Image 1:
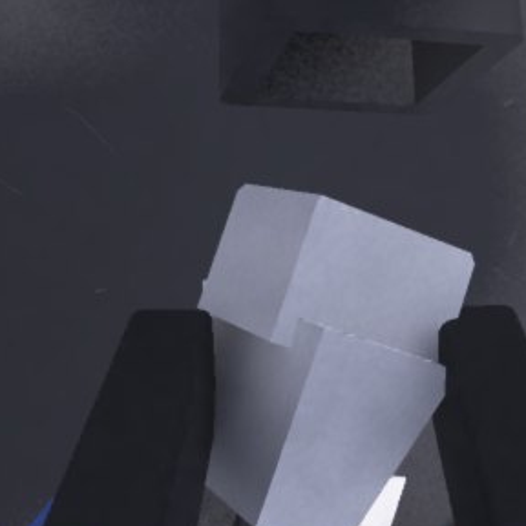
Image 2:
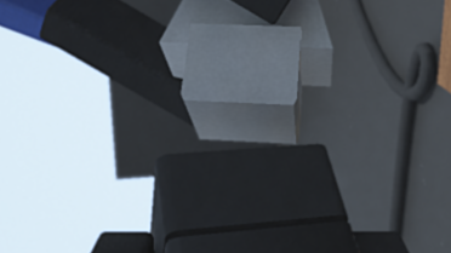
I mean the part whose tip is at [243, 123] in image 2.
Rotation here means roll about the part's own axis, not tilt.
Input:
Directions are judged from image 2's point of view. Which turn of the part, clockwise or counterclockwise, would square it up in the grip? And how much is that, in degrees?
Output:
29° clockwise
